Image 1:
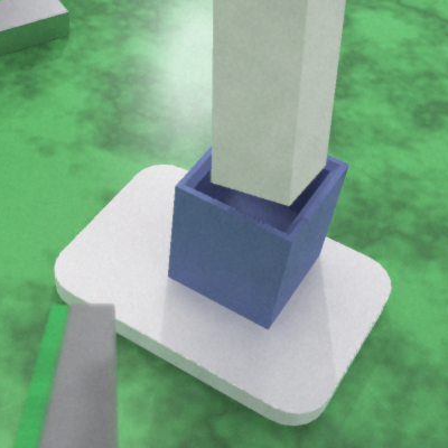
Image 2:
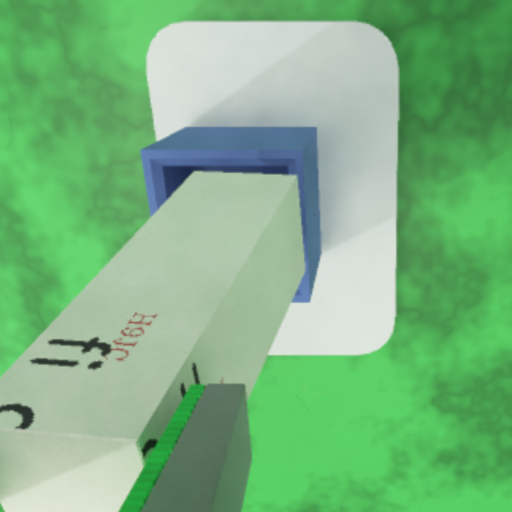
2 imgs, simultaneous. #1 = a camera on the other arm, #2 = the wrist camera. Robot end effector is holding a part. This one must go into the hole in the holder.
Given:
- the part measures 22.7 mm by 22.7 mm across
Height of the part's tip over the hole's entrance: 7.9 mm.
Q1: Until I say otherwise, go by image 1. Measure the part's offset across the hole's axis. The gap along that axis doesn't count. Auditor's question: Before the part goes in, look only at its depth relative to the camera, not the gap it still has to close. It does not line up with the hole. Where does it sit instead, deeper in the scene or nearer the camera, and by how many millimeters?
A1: Nearer the camera, 7.9 mm
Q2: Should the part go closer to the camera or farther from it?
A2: Farther
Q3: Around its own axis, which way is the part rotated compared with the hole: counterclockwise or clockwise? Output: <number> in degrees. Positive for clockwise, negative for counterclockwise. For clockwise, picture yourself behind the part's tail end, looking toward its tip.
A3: 0
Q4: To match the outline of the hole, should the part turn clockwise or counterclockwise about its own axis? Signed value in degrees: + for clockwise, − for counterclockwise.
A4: 0
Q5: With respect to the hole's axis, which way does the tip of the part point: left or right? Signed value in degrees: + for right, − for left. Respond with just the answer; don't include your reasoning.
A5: 7
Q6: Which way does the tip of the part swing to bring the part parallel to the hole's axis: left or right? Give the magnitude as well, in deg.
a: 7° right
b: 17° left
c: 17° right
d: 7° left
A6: d
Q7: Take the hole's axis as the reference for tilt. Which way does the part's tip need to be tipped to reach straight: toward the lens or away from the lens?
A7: Away from the lens, by 11°.
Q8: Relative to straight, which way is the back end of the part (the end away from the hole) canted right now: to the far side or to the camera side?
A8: Far side
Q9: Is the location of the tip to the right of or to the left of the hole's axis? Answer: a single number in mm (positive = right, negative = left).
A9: 1.4
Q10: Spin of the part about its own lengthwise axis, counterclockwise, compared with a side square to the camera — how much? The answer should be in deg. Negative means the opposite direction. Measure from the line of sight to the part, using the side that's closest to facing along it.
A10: -25
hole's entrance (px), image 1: (263, 174)
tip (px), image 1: (269, 174)
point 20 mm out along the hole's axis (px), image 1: (275, 119)
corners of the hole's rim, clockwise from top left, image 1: (244, 127), (332, 166), (286, 227), (193, 183)
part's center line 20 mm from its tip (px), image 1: (273, 105)
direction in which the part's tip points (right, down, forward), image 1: [0.04, 0.75, 0.65]
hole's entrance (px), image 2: (229, 230)
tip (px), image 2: (252, 222)
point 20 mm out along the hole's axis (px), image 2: (211, 255)
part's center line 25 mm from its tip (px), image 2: (216, 277)
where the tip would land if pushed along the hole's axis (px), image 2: (257, 213)
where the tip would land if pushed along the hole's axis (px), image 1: (264, 195)
